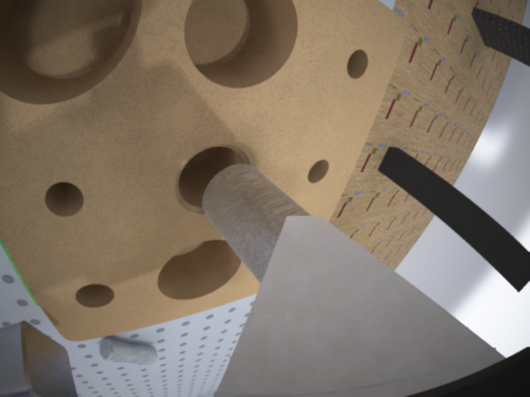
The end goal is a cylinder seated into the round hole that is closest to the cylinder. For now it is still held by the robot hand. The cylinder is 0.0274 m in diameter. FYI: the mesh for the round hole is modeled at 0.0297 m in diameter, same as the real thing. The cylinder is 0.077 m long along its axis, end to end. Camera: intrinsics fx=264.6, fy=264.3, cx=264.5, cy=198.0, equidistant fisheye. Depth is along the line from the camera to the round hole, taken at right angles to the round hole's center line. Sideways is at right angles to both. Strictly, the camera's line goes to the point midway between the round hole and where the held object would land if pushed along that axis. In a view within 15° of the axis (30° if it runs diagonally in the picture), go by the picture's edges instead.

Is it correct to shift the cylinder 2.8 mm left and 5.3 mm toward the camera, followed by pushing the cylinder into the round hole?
No. Tilt the cylinder's back end 5° left, pivoting on its tip. Then make that move, and guide it straight in.

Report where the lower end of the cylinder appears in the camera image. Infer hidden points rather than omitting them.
(230, 191)

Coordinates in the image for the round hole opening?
(214, 181)

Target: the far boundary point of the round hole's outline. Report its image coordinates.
(229, 201)

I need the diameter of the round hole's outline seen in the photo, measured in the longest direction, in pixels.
72

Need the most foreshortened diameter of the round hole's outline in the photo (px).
55

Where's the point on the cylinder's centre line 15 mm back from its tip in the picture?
(250, 212)

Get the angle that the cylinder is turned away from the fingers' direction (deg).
36

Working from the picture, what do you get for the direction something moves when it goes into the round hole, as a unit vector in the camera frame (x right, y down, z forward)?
[-0.51, -0.58, 0.63]

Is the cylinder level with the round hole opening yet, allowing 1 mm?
No

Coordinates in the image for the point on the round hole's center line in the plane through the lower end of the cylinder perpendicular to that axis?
(219, 187)

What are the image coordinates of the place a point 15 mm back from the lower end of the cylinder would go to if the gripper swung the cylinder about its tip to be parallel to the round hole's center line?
(247, 214)

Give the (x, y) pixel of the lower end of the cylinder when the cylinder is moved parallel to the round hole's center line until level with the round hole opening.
(225, 185)
